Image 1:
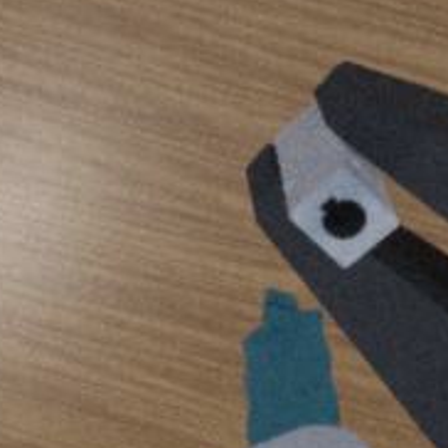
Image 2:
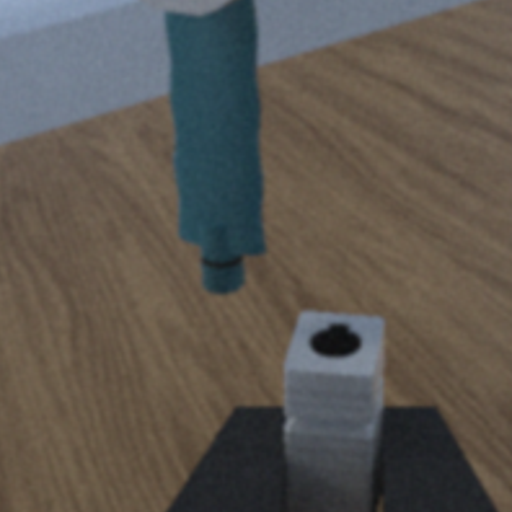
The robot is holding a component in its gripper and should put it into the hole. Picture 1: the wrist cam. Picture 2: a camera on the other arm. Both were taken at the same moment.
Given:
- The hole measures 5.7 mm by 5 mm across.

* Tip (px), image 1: (279, 306)
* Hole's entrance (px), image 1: (344, 219)
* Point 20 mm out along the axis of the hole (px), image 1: (372, 314)
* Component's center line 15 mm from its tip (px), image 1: (288, 387)
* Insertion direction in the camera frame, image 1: [-0.02, -0.40, 0.92]
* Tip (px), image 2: (223, 283)
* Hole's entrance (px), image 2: (335, 342)
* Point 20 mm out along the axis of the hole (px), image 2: (335, 164)
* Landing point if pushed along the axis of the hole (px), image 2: (225, 334)
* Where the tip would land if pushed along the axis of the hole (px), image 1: (275, 279)
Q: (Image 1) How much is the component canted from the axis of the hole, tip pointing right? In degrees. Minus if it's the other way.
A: 1.4
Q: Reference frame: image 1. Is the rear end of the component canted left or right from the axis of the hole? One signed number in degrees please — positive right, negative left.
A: -1.4
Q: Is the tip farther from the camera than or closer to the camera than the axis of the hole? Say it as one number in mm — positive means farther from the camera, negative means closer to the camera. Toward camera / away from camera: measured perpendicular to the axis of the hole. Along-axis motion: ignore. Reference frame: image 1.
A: 6.1
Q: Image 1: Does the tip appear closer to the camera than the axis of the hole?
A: No
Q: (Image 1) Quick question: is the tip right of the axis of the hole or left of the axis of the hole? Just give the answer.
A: Left
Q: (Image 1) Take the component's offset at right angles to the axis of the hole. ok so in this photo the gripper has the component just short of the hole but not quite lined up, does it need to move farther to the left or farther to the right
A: farther to the right
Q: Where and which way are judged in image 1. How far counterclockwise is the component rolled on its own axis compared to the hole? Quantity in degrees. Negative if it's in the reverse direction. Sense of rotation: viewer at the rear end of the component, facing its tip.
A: -17.4
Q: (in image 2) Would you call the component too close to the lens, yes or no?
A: No
